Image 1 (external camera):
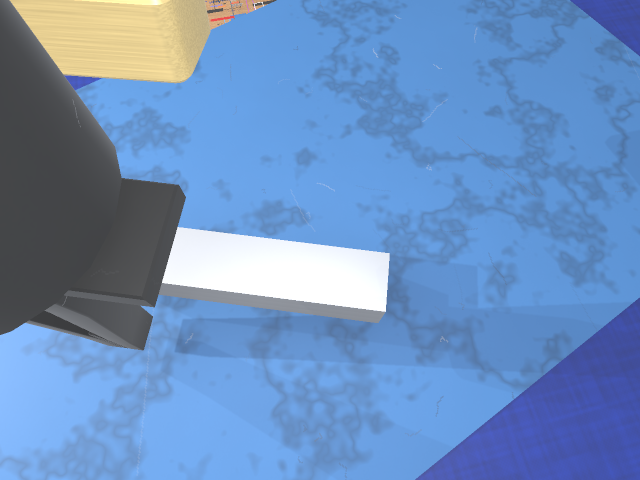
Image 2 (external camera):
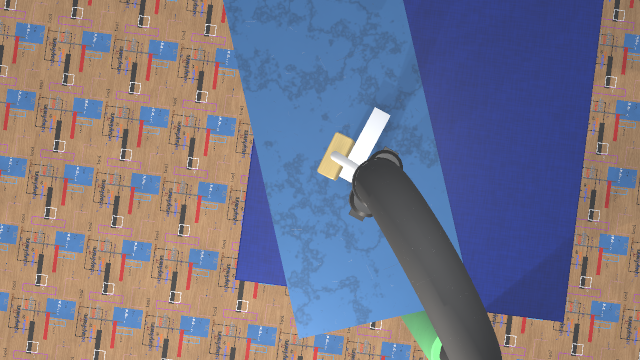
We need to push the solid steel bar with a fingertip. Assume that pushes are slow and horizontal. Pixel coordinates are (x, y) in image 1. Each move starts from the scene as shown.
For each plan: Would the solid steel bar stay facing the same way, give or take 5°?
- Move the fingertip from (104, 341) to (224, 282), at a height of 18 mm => No
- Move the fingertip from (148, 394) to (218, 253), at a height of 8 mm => No
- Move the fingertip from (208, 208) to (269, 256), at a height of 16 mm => Yes
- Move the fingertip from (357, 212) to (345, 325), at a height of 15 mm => No
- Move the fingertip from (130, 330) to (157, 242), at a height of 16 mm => No
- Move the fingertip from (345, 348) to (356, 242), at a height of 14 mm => No
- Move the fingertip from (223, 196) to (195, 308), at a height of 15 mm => No
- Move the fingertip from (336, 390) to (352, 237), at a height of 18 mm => No
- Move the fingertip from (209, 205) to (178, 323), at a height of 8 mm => No
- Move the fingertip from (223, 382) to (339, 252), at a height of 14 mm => No
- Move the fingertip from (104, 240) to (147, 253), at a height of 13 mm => Yes
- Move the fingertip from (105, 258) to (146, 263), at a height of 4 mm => Yes
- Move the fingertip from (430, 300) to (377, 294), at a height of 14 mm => Yes
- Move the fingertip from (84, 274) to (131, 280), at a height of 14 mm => Yes
